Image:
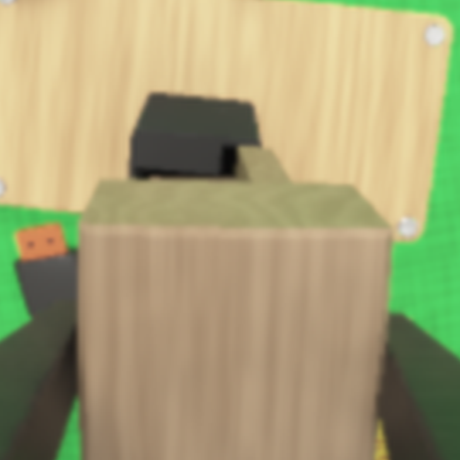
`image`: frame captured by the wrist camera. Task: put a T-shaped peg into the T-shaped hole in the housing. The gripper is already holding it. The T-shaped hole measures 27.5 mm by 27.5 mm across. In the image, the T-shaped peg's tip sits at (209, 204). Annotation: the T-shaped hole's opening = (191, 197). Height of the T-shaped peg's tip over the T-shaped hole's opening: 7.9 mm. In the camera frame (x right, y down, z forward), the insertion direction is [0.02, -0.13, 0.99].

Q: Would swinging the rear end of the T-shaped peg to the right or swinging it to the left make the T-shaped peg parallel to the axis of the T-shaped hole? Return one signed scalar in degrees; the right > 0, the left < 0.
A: -2
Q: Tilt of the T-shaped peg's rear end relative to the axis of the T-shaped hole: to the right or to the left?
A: right
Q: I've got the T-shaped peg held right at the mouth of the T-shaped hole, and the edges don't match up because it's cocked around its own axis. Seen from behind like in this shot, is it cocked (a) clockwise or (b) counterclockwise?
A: b
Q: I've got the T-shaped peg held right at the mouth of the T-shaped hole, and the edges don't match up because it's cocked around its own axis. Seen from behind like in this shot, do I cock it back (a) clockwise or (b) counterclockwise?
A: a
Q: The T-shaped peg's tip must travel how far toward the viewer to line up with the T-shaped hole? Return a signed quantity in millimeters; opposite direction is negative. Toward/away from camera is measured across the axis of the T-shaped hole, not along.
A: -1.1
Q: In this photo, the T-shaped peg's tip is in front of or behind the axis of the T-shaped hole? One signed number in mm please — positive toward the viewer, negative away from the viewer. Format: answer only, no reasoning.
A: 1.1
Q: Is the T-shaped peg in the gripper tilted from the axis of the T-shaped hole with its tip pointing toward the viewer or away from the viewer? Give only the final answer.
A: away
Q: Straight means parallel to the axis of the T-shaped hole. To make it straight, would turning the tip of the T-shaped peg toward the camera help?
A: Yes
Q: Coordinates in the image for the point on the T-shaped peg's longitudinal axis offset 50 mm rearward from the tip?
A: (217, 265)
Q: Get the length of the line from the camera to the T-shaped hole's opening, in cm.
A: 22.0 cm
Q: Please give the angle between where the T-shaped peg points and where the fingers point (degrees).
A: 6 deg
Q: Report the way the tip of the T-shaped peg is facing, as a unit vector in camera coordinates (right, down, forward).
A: [-0.01, -0.05, 1.00]
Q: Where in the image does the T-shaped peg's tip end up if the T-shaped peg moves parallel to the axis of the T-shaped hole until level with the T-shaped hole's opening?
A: (210, 194)
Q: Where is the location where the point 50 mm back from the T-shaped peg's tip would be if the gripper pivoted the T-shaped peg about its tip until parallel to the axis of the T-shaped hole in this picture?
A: (206, 287)
